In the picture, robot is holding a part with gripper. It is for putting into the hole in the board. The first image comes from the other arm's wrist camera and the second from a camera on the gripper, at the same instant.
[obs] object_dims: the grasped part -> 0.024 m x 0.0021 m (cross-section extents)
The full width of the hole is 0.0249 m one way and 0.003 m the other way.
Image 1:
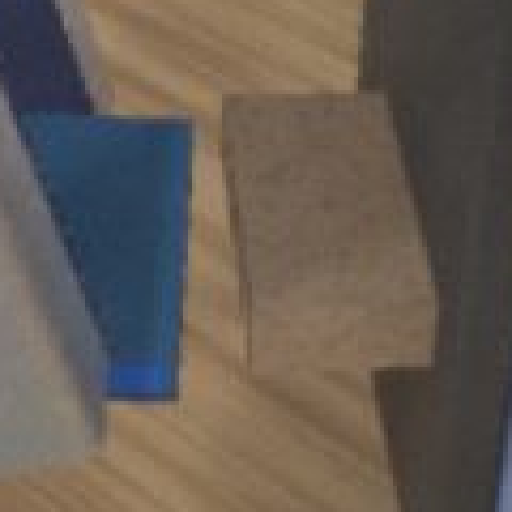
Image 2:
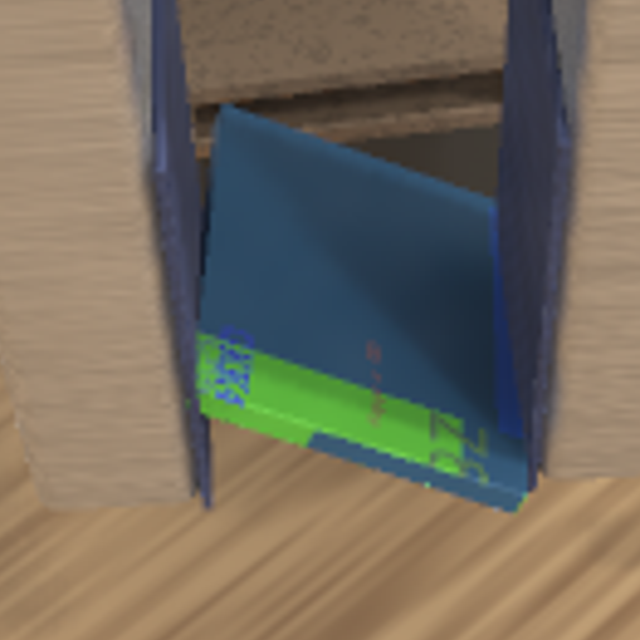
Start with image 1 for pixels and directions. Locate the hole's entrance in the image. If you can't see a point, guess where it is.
[235, 226]
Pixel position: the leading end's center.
[186, 257]
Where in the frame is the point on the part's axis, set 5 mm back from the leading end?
[123, 255]
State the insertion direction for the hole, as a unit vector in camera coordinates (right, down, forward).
[0.98, -0.02, 0.18]
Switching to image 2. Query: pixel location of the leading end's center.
[366, 165]
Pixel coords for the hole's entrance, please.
[355, 106]
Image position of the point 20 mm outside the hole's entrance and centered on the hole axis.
[384, 265]
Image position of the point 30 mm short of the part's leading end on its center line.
[357, 432]
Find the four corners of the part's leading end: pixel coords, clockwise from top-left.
[223, 102], [515, 205], [503, 226], [213, 123]
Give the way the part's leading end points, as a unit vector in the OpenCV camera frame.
[0.06, -0.71, 0.70]
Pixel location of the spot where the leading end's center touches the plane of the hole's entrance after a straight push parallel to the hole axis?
[361, 136]
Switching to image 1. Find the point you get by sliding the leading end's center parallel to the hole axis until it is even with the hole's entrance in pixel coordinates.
[234, 255]
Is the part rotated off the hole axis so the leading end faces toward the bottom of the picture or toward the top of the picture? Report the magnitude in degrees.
down, 4°
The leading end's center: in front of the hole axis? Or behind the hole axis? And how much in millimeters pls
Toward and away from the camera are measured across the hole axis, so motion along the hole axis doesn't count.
behind, 1.5 mm
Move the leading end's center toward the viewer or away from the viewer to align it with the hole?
toward
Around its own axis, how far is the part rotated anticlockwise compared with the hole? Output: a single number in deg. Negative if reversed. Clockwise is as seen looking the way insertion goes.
-26
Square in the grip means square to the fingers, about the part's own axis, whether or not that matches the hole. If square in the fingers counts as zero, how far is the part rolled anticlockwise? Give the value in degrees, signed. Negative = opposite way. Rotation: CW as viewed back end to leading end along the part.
-25
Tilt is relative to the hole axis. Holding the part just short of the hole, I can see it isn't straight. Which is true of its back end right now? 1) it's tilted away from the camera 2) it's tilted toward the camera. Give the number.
1
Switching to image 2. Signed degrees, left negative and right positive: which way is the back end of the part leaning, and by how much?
-7°
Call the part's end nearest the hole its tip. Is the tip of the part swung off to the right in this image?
Yes.
